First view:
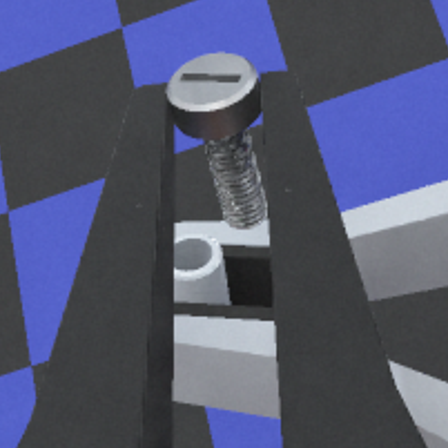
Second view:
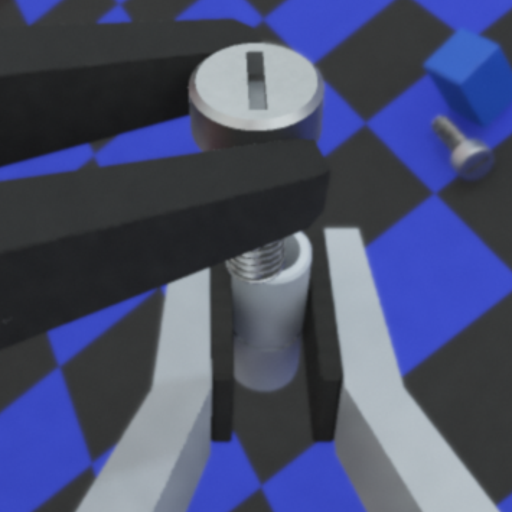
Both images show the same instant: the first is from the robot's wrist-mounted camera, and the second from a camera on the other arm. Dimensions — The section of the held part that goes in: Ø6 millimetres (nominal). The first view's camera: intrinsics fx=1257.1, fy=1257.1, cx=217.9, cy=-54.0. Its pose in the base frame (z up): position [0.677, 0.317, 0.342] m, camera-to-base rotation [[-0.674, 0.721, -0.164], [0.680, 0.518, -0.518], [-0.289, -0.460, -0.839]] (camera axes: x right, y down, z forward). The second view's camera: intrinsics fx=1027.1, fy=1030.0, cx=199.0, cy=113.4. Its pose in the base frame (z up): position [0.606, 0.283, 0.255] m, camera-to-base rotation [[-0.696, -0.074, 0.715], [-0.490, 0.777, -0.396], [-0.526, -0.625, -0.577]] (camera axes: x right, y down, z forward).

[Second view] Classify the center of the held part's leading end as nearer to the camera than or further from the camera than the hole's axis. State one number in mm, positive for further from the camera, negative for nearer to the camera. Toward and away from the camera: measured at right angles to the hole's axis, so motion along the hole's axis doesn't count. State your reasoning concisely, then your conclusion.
The second view: tip at [255, 262], hole at [272, 248]
The first view: tip at [246, 214], hole at [190, 254]
Let g be the gap along the axis, d the offset away from the second view's camera, and s the offset to the right in the second view
s ≈ -1.7 mm
In the second view it looks -1.5 mm out along the axis: 0.61 g + 0.79 d + 0.01 s = -1.5
In the first view it looks 8.2 mm across the axis (right is positive): -0.86 d + 0.52 s = 8.2
Solving: g = 11.2 mm, d = -10.6 mm
So: -10.6
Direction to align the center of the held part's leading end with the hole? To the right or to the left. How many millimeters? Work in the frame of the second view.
1.7 mm right
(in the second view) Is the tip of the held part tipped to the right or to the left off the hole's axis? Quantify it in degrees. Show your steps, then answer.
Tip at [255, 262]
20 mm back along its center line: [256, 105]
If it were straight, that would be at [264, 119]
The difference has a component of 9.3 px to the left
At about 11.81 px/mm, that's 9.3 / 11.81 = 0.8 mm
Its back end leans asin(0.8 / 20) = 2° that way, so its tip points to the right
So: 2 degrees right
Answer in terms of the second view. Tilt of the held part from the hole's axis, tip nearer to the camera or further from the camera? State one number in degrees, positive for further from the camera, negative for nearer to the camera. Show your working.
If it were straight, the held part would be seen about 37° from end-on
It's seen about 41° from end-on
Its back end leans 41 - 37 = 4° further from the camera, so its tip points nearer to the camera
So: -4
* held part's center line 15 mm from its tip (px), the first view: [223, 127]
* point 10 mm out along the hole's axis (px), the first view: [180, 200]
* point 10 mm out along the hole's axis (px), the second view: [276, 191]
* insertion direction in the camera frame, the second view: [0.00, 0.70, 0.71]
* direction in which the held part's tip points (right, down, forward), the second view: [0.03, 0.76, 0.65]
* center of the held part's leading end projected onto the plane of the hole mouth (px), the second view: [251, 327]
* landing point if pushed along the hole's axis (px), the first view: [255, 278]
